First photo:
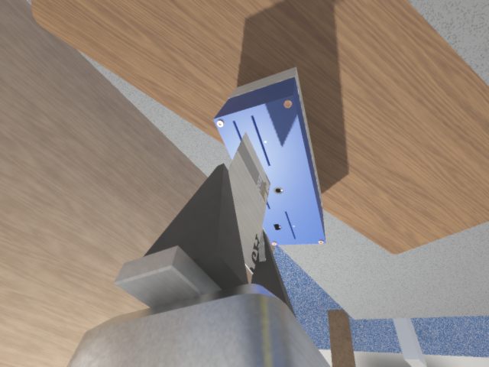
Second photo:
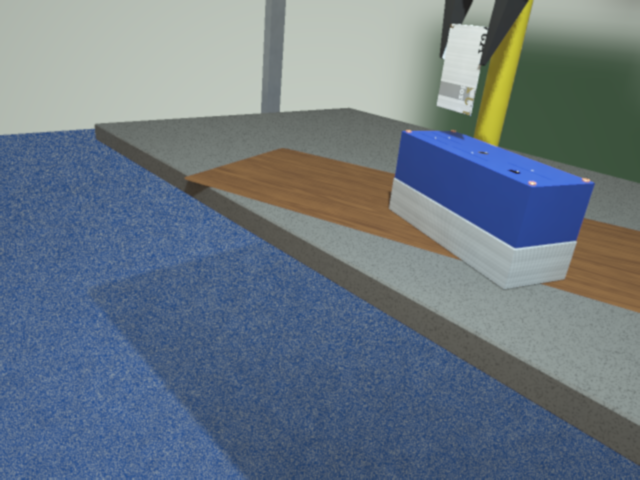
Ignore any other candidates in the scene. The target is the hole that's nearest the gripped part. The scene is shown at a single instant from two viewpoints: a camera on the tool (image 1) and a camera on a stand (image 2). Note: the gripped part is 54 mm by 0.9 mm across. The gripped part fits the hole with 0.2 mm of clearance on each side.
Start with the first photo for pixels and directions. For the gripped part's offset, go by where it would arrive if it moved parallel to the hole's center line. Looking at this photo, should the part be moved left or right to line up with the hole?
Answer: It should be moved left.
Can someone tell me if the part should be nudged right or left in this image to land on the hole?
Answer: It should be nudged left.
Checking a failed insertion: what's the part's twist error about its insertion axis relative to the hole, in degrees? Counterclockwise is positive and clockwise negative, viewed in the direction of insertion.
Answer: 4°
